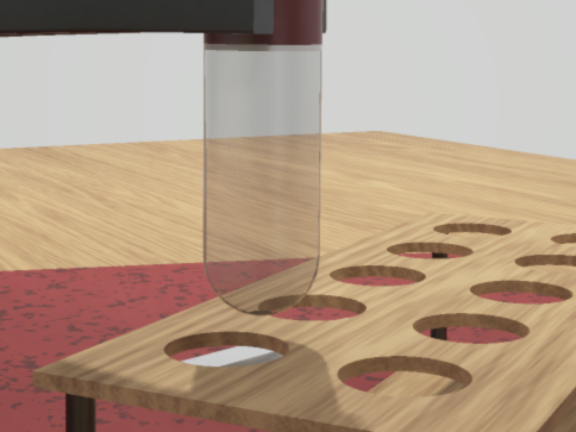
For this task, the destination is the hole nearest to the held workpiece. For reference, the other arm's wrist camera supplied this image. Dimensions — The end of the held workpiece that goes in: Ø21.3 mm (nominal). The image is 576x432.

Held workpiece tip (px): [261, 313]
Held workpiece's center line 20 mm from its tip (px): [262, 204]
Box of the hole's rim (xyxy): [163, 331, 289, 366]
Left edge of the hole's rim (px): [163, 348]
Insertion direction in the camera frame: [-0.01, 1.00, 0.07]
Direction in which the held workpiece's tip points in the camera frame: [-0.01, 1.00, 0.07]
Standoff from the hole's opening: 4.8 mm
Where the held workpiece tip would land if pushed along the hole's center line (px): [261, 338]
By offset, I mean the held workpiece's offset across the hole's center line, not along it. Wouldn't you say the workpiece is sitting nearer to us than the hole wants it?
No
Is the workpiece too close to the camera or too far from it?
Too far
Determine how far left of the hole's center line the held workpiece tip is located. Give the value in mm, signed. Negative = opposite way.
-6.2
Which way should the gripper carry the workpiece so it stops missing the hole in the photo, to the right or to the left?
It should carry it to the left.
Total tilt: 0°
